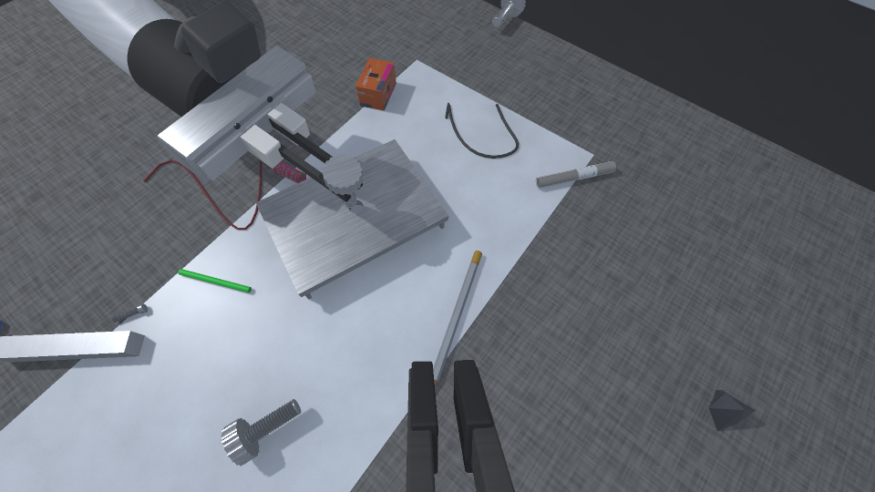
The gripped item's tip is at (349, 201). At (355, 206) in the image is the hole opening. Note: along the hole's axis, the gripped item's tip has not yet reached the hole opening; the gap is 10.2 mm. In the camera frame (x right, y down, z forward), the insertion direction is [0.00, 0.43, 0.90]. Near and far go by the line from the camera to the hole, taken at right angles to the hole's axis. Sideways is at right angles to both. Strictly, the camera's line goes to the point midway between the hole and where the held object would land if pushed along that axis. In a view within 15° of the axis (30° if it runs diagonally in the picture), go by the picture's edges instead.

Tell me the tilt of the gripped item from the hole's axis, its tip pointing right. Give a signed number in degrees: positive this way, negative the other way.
-3
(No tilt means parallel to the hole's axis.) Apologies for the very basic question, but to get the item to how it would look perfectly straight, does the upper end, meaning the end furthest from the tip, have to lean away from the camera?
Yes
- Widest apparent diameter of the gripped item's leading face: 14 px
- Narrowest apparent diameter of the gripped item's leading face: 12 px
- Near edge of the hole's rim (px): (358, 212)
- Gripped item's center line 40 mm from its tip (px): (343, 176)
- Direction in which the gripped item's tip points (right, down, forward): [-0.09, 0.37, 0.92]
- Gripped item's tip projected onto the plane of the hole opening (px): (352, 208)
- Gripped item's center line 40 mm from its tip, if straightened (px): (338, 173)
